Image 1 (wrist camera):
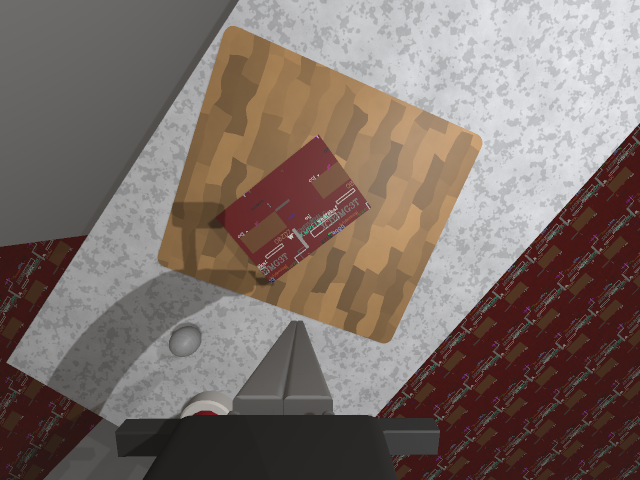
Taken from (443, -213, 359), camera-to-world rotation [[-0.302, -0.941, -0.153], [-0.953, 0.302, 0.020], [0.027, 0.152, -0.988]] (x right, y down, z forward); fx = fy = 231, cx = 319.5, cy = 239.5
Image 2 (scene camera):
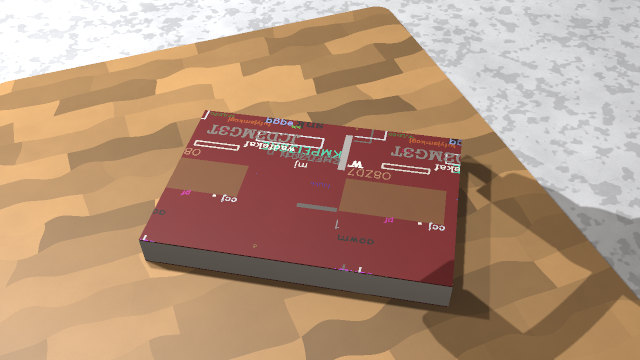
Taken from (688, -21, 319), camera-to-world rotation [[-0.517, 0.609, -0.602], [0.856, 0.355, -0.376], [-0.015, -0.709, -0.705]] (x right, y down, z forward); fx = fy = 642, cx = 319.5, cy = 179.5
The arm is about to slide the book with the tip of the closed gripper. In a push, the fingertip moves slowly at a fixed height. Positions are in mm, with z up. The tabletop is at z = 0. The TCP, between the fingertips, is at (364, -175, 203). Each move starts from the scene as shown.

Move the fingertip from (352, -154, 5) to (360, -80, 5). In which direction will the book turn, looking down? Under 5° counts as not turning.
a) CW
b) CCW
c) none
a

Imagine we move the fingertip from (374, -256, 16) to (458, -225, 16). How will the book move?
It slides, and turns counterclockwise by about 30° (seen from above).

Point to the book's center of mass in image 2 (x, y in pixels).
(312, 196)

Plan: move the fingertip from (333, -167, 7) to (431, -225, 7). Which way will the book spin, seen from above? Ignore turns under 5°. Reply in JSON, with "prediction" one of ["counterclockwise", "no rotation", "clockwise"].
{"prediction": "counterclockwise"}

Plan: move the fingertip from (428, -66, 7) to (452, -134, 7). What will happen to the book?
It slides, and turns clockwise by about 10° (seen from above).

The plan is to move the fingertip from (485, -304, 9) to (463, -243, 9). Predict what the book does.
It slides along with almost no turn.

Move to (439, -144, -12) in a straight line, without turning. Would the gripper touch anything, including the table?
Yes

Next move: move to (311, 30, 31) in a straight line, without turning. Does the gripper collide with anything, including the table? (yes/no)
yes

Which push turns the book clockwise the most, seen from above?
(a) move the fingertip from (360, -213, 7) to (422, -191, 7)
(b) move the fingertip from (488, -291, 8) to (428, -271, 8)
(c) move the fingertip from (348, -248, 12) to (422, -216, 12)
(b)

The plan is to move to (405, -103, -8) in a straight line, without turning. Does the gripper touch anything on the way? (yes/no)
yes
